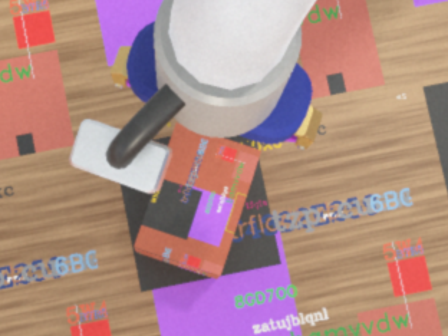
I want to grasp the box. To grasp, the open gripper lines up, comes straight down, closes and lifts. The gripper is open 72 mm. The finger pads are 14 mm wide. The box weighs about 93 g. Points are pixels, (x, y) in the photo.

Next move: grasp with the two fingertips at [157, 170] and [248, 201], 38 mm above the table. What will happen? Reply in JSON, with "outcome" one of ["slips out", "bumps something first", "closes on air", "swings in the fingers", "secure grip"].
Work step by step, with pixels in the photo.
Way in: clear.
The fingers overlap it by 21 mm from their tips.
Width at the pads: 65 mm
Once gripped, the pads press on it head-on.
Weight: about 93 g
Center of mass: [197, 203], 13 mm horizontally from the middle of where it's gripped
The pads can hold that.
Answer: {"outcome": "secure grip"}
